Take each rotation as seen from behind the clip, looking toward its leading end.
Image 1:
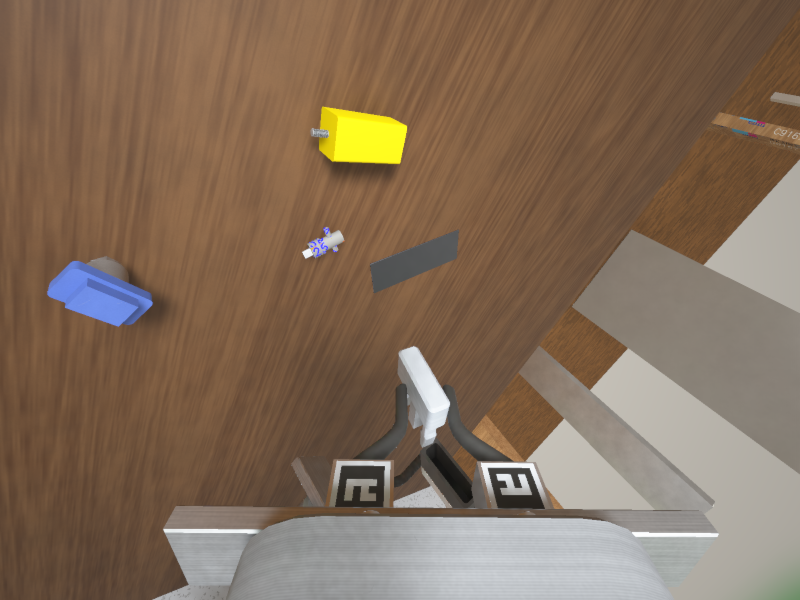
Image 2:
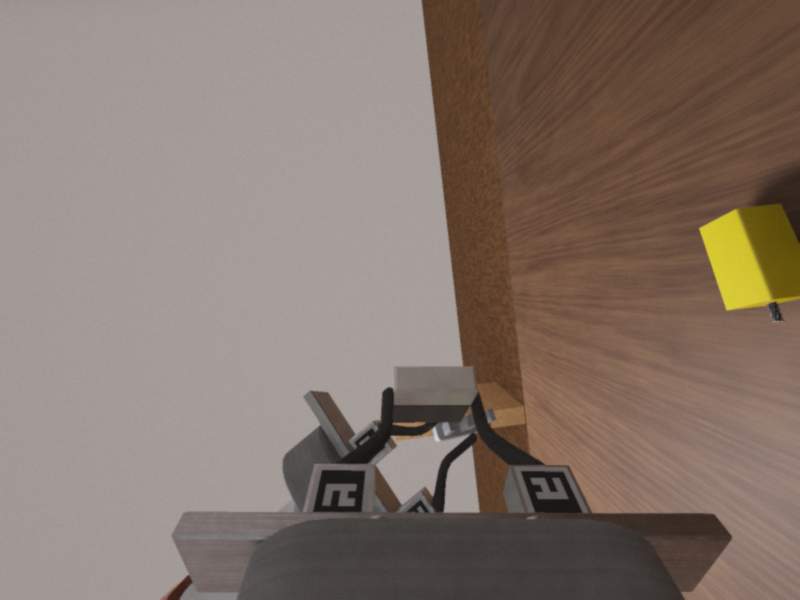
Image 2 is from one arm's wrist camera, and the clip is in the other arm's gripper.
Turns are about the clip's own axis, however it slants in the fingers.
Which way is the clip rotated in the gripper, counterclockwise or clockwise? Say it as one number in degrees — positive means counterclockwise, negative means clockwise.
24
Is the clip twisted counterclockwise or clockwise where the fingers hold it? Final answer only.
Counterclockwise
